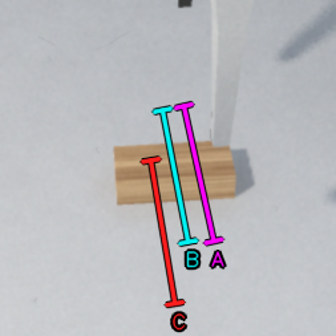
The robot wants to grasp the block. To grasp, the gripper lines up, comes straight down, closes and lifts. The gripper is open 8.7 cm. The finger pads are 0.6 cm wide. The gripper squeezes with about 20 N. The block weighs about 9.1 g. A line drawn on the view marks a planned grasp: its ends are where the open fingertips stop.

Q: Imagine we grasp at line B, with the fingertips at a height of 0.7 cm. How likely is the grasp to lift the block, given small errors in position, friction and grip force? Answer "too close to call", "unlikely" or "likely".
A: likely
